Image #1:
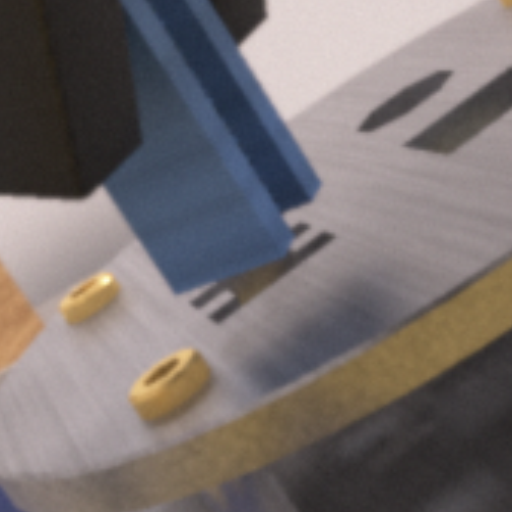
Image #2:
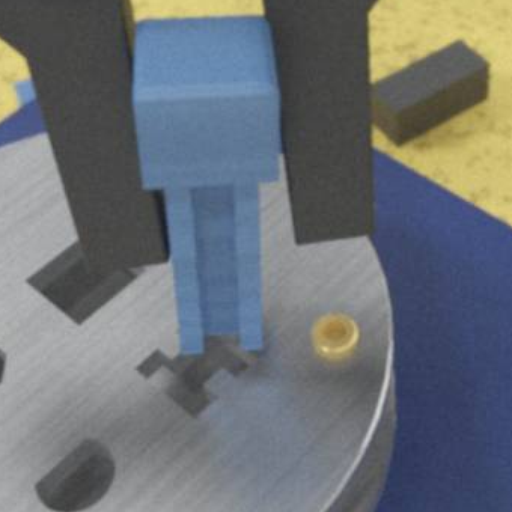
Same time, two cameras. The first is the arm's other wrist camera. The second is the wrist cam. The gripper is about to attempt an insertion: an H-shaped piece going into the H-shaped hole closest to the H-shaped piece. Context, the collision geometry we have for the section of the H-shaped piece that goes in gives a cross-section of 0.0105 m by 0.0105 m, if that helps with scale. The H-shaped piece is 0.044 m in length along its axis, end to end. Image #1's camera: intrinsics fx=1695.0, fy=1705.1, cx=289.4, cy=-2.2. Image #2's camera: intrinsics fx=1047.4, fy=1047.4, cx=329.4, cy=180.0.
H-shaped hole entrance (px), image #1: (260, 270)
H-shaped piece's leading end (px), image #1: (250, 238)
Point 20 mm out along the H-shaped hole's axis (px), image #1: (126, 69)
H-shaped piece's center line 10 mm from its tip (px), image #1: (184, 136)
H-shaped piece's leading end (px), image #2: (220, 320)
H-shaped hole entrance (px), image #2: (196, 363)
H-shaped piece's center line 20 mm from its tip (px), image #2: (213, 211)
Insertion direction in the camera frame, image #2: [0.07, 0.68, 0.73]
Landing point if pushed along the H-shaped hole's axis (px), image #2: (224, 337)
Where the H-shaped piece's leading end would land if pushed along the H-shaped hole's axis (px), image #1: (276, 278)
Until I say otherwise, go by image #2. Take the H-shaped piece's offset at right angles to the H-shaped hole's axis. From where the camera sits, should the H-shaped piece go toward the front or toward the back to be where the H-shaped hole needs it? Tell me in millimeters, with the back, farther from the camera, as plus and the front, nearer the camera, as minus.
-3 mm
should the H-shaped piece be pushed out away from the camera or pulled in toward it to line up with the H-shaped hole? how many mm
pulled in toward the camera, 3 mm
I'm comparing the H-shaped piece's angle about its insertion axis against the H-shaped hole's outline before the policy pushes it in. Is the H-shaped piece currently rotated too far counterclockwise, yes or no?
No.
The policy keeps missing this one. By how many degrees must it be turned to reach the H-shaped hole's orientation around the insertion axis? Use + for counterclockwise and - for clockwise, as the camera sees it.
41°
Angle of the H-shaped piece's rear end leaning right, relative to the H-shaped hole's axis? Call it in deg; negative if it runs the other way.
7
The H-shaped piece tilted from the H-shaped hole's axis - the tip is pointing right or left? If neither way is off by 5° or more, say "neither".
Left
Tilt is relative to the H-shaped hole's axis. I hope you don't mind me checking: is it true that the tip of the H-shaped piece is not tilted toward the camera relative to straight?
No
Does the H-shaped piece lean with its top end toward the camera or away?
away
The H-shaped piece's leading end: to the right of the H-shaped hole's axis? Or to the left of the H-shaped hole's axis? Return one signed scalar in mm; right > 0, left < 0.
4
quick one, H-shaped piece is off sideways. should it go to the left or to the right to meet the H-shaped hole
to the left
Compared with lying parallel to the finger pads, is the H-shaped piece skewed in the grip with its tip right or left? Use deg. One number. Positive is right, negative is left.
-6
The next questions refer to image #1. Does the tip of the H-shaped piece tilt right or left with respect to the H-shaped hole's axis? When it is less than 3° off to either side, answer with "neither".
neither
